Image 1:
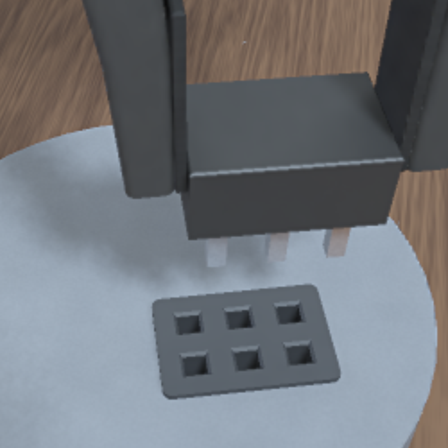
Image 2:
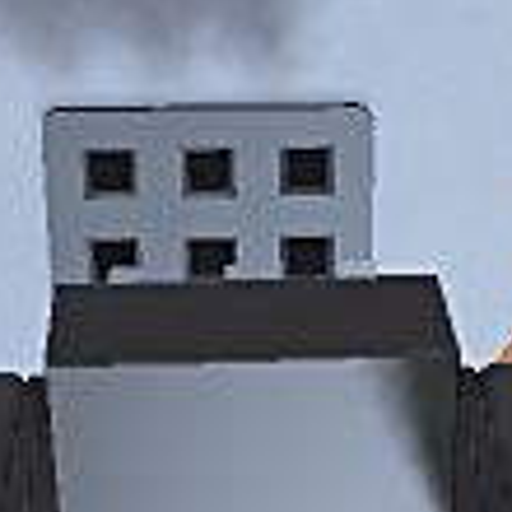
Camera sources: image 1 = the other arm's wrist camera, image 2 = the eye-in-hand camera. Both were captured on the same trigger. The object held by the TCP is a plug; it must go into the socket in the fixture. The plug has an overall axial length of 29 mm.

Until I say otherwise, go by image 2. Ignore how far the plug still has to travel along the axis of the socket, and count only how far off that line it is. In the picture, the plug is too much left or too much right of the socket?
Too much right
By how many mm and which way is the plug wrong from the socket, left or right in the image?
4 mm right
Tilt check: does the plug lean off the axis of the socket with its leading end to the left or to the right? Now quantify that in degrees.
Left, 2 deg
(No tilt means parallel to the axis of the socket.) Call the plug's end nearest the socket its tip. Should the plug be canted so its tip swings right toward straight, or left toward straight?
Right
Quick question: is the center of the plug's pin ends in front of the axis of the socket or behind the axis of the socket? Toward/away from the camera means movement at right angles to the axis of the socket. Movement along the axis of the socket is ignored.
In front
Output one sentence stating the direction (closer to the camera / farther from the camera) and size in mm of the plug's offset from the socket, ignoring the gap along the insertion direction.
The plug is 2 mm closer to the camera.
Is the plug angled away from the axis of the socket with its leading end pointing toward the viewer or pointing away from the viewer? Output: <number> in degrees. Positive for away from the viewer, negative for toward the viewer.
0
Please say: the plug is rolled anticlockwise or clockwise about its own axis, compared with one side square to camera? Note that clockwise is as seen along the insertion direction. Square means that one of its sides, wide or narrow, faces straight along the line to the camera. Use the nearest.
Clockwise
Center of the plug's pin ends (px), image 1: (269, 233)
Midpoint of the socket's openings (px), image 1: (243, 337)
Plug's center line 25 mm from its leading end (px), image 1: (282, 137)
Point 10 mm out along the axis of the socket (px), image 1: (245, 310)
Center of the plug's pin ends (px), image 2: (244, 330)
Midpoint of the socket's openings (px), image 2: (209, 217)
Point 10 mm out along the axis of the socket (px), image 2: (208, 252)
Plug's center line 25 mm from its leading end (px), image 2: (253, 456)
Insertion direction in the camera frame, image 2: [-0.10, -0.35, 0.93]
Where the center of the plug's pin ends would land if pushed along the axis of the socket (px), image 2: (243, 206)
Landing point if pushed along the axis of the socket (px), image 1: (259, 330)
